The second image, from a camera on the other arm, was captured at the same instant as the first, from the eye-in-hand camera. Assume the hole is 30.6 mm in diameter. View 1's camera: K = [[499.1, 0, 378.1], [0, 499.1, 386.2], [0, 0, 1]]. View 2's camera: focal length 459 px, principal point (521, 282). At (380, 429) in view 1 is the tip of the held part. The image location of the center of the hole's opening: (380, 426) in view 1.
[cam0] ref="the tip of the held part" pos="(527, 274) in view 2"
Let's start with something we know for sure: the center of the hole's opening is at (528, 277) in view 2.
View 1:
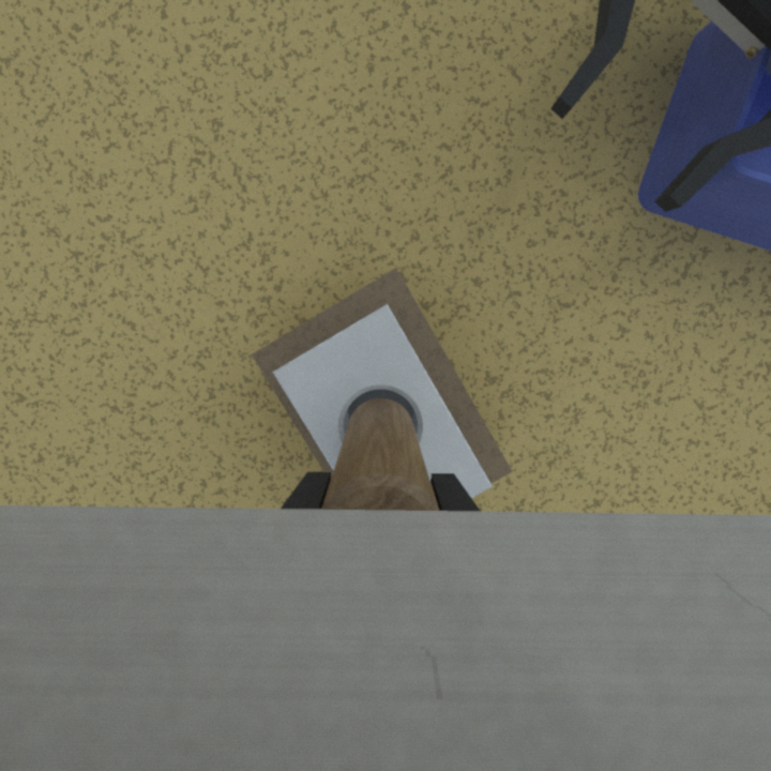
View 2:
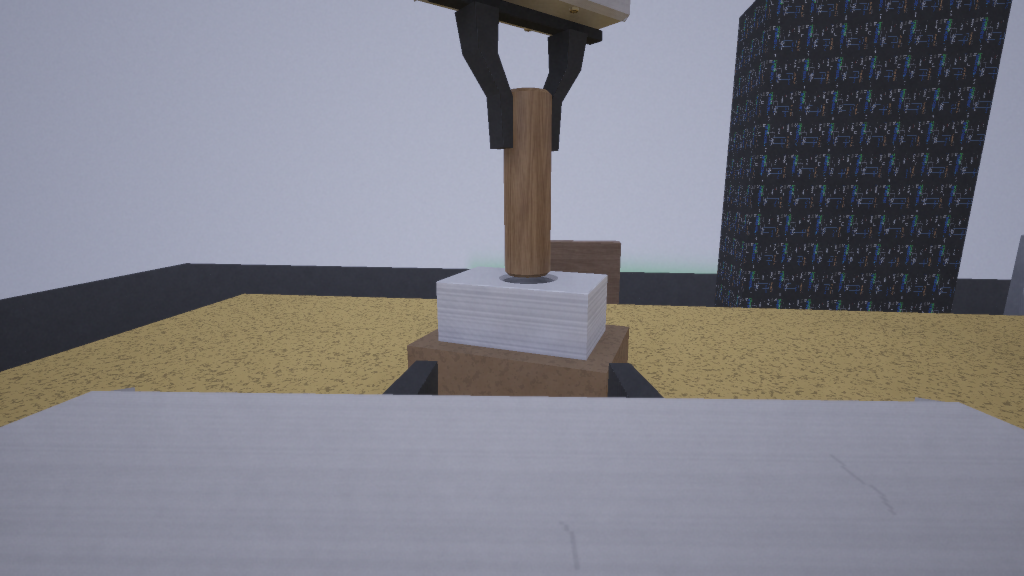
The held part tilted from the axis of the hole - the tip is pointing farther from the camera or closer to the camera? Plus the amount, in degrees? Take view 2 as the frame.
0°
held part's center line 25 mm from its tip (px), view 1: (380, 445)
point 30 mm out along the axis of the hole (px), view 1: (380, 445)
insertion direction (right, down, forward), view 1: [0.01, -0.14, 0.99]
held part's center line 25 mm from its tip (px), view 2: (527, 230)
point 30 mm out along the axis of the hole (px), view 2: (528, 226)
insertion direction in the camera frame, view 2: [0.00, 0.98, 0.21]
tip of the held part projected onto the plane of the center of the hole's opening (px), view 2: (527, 277)
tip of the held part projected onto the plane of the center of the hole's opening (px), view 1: (380, 428)
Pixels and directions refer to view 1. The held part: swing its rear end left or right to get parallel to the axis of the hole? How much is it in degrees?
0°
